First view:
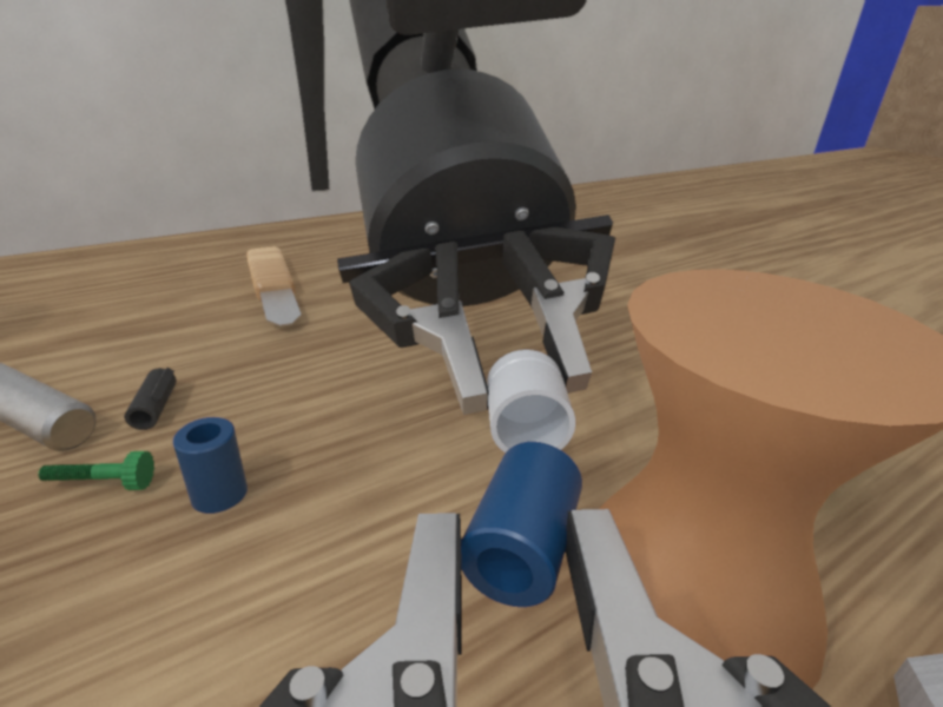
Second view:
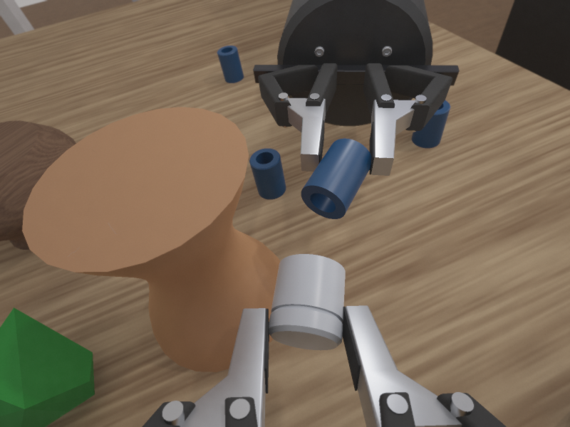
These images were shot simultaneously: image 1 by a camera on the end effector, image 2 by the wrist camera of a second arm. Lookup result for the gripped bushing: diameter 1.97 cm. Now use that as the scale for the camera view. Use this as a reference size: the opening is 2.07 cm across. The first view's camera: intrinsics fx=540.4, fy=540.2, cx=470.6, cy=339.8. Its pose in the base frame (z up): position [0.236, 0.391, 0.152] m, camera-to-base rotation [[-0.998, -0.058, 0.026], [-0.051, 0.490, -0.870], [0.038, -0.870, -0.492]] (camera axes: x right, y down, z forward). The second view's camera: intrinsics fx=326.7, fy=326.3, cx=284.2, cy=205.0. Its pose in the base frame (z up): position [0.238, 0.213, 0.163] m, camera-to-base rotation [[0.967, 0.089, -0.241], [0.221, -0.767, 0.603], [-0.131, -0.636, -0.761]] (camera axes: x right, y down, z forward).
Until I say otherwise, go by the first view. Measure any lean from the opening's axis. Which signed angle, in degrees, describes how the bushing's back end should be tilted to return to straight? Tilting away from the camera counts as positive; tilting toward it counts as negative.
+5.0°
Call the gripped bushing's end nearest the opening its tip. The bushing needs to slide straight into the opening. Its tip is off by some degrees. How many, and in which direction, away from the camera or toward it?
5.0 degrees, away from the camera.
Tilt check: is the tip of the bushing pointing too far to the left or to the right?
right
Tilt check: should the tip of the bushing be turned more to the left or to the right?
left
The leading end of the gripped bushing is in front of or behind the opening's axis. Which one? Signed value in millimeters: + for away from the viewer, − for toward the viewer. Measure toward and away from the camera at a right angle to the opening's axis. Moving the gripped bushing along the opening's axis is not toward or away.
-5.0
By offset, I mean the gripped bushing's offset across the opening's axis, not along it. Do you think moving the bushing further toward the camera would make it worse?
Yes
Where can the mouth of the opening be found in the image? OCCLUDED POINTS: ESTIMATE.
(533, 425)
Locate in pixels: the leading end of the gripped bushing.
(540, 476)
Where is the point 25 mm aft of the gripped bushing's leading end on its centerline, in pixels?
(509, 556)
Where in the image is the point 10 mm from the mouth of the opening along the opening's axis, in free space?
(537, 447)
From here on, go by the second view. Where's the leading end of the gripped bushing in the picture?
(322, 202)
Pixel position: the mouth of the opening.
(311, 269)
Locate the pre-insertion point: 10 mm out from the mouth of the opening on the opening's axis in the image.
(314, 245)
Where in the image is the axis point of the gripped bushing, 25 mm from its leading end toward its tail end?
(348, 161)
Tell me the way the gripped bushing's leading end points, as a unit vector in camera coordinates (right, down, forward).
[-0.49, 0.73, -0.47]
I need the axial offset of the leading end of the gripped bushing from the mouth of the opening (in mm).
27.0 mm
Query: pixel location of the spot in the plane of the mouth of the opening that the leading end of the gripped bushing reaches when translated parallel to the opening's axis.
(316, 264)
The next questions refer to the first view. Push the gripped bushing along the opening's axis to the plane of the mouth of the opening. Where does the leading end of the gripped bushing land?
(527, 412)
